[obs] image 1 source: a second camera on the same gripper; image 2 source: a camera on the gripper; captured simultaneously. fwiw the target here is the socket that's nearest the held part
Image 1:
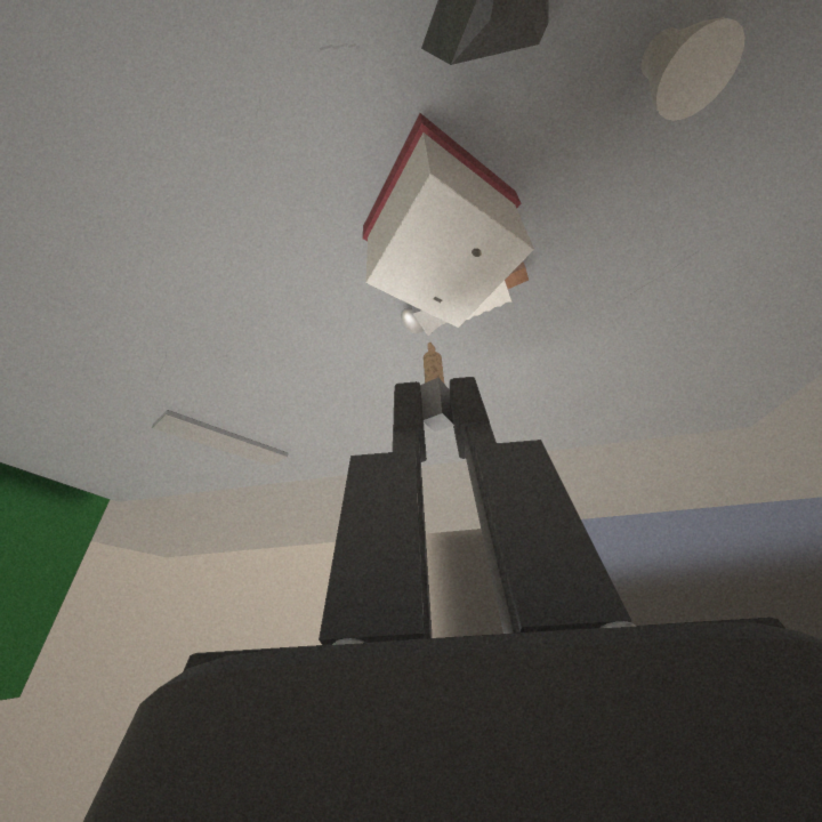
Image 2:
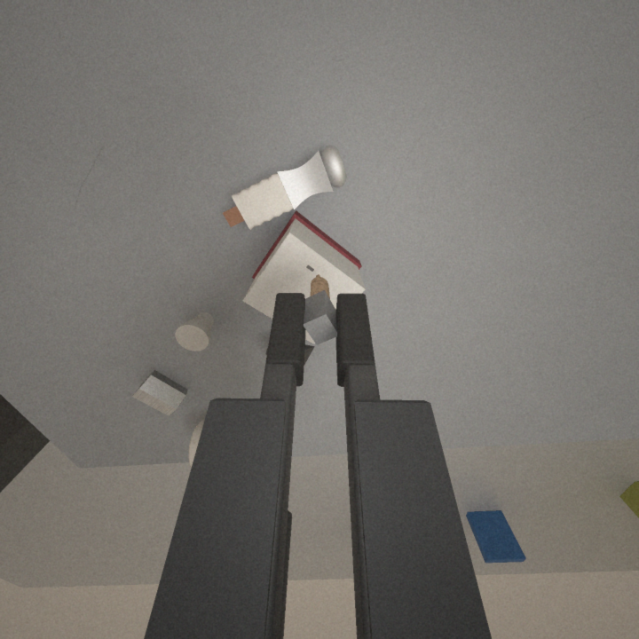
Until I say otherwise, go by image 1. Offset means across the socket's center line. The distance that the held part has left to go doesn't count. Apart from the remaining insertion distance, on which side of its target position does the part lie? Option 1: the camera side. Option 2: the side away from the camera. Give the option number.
2
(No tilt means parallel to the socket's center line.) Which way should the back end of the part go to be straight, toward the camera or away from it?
Away from the camera, by 2°.
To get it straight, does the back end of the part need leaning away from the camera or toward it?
Away from the camera
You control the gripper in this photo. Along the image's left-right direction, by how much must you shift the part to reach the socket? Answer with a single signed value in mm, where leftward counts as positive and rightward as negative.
-5.1 mm
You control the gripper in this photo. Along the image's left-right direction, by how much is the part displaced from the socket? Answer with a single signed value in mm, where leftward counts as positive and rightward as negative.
+5.1 mm
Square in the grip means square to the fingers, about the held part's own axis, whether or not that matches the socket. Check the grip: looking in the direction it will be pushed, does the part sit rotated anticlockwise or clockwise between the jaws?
It sits rotated anticlockwise between the jaws.
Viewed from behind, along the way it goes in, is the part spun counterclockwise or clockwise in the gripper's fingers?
counterclockwise
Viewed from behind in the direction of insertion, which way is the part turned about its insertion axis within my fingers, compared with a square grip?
Anticlockwise
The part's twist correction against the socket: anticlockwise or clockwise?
The twist correction is anticlockwise.
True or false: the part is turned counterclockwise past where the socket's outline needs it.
False
